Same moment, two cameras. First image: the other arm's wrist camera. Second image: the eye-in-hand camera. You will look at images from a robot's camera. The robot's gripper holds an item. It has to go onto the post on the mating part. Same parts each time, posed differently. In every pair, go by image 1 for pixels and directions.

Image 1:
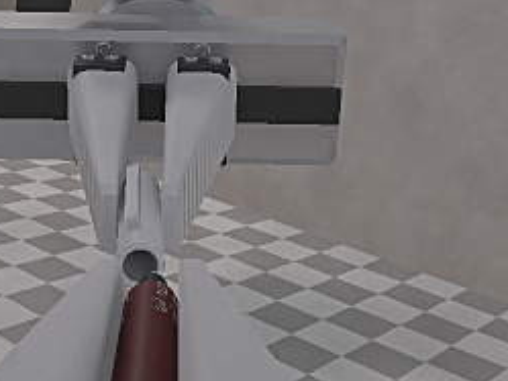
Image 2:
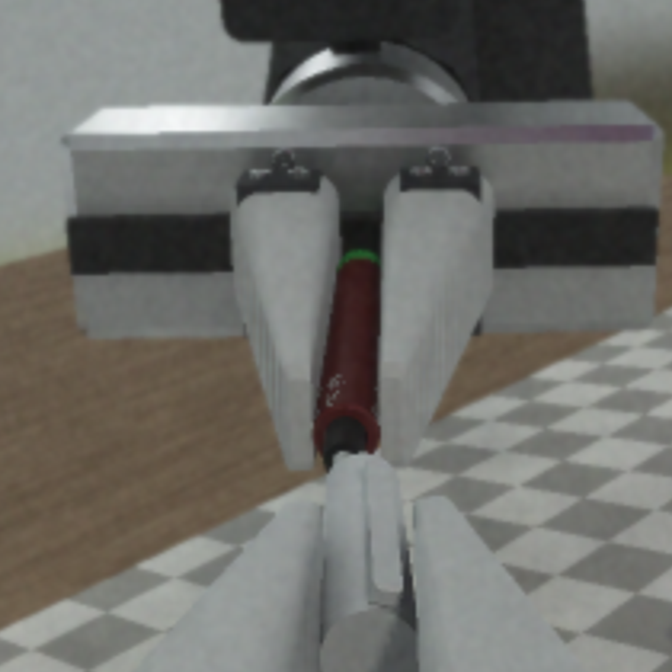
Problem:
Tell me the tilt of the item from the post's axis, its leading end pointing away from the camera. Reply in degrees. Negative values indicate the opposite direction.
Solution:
4
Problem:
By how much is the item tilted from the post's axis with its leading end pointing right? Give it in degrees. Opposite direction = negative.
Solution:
3
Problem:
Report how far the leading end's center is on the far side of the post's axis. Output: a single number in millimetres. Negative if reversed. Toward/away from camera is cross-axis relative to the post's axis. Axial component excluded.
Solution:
0
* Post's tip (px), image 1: (153, 276)

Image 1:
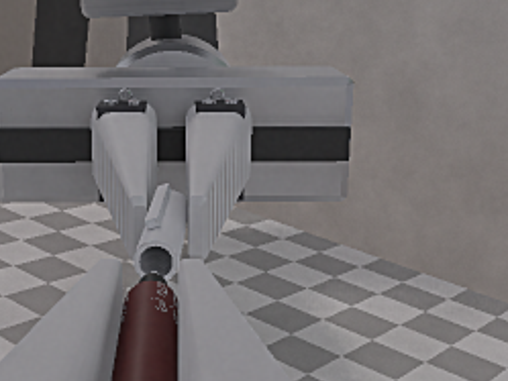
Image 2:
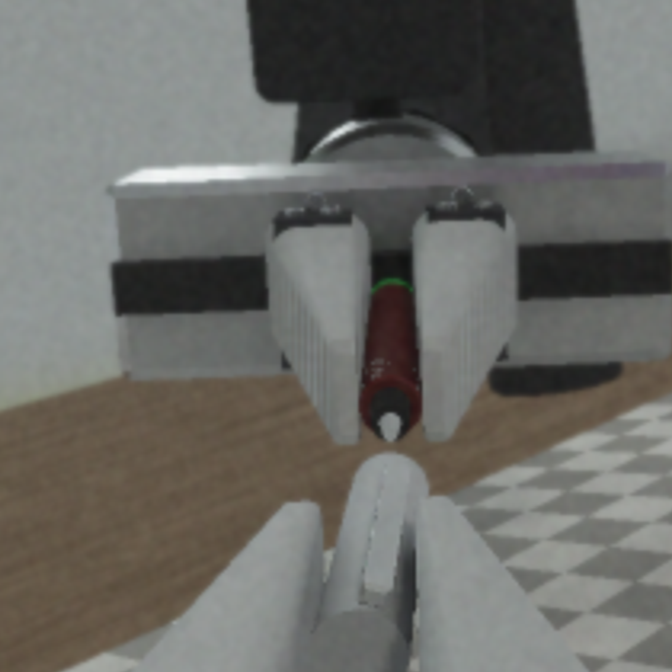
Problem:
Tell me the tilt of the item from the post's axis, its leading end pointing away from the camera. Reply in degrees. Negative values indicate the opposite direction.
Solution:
-1
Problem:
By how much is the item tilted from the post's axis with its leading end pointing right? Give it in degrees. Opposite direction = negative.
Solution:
-3
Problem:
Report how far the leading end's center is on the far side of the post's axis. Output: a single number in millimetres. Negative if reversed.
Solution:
3
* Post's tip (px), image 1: (153, 276)
